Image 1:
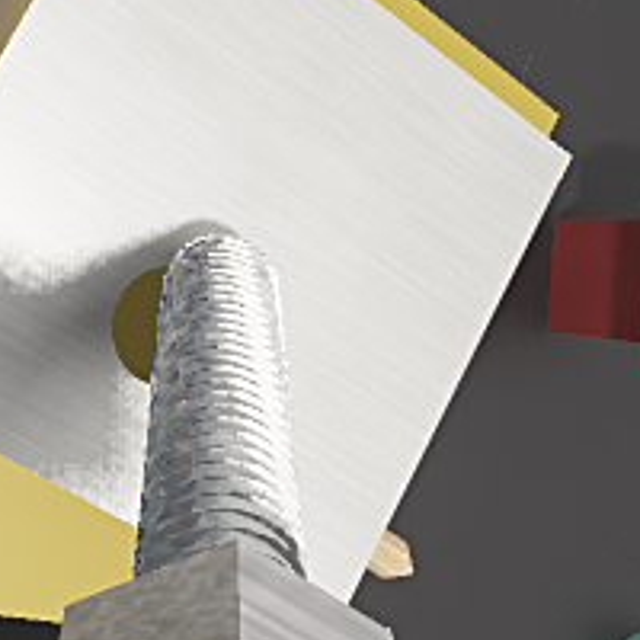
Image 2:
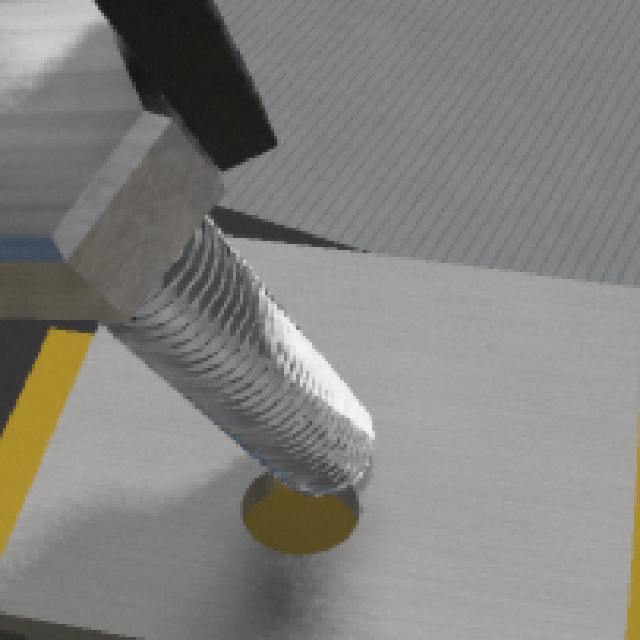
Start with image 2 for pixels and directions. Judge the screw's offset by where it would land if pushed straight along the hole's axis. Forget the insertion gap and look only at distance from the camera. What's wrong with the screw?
Too far from the camera.
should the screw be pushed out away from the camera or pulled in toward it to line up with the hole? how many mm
pulled in toward the camera, 9.1 mm
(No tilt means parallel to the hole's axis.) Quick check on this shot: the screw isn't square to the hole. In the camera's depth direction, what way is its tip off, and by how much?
Away from the camera, 27.3°
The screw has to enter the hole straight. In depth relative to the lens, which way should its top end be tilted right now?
Away from the lens
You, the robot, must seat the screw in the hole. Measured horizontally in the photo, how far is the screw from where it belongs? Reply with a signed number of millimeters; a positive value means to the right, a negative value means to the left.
+3.6 mm
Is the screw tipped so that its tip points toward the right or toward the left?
Its tip points toward the right.
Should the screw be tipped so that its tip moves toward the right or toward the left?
Its tip should move toward the left.
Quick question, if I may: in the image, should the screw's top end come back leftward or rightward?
It should come back 15.5° rightward.
